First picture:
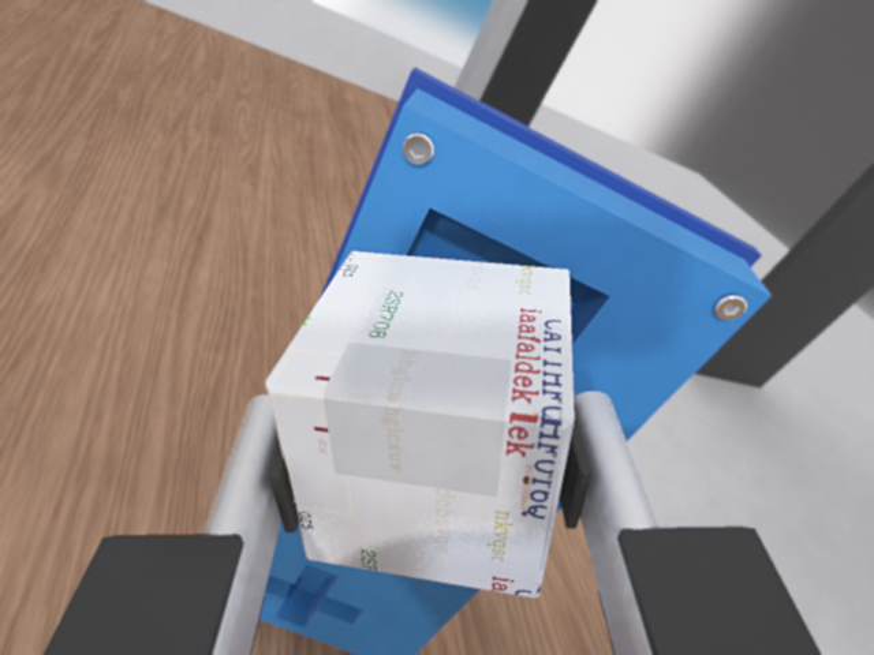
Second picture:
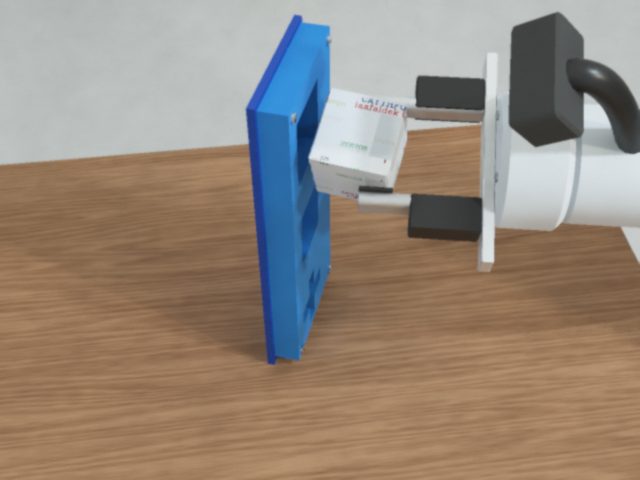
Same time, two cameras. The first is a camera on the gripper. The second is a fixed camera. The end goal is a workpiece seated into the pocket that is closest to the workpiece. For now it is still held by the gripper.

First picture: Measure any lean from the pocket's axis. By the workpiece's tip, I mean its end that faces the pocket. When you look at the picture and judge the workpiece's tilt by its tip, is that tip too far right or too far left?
The tip is too far right.
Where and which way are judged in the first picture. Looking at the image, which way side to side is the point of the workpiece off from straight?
Right
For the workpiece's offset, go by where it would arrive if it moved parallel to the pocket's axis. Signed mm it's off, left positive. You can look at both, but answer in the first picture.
3.6 mm
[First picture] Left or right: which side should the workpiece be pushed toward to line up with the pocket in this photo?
right
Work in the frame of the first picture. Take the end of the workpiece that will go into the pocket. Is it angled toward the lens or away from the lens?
Toward the lens
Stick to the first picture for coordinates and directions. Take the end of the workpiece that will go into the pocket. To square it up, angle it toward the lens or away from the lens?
Away from the lens
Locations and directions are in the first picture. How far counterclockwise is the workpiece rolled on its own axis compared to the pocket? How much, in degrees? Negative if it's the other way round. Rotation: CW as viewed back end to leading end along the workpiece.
+25
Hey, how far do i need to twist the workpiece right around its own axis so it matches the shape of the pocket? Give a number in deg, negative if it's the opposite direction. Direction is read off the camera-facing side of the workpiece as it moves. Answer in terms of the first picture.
+25
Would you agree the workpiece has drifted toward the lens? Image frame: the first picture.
Yes
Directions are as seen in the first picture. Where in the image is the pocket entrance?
(475, 327)
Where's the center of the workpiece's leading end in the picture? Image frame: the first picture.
(455, 345)
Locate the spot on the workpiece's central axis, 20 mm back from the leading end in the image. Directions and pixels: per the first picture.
(439, 411)
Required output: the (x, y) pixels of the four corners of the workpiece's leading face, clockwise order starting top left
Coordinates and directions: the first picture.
(358, 254), (562, 271), (539, 423), (371, 402)
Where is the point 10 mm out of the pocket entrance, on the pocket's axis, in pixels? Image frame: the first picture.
(472, 354)
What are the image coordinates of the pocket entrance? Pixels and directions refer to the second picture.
(307, 133)
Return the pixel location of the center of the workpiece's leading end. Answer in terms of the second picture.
(322, 140)
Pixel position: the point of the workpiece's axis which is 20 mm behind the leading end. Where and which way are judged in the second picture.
(359, 148)
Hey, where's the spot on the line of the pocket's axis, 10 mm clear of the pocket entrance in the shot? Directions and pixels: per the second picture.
(326, 135)
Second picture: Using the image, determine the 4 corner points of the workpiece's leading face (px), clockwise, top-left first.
(329, 90), (335, 125), (315, 188), (308, 157)
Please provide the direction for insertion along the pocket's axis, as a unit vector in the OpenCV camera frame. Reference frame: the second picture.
[-0.97, -0.17, 0.18]
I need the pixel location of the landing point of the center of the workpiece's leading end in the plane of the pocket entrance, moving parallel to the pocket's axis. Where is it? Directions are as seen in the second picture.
(306, 138)
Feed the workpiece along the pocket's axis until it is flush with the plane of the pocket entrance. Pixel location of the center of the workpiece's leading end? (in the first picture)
(459, 322)
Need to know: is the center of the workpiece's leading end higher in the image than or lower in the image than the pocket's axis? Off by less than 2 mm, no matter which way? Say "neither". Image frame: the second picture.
Lower
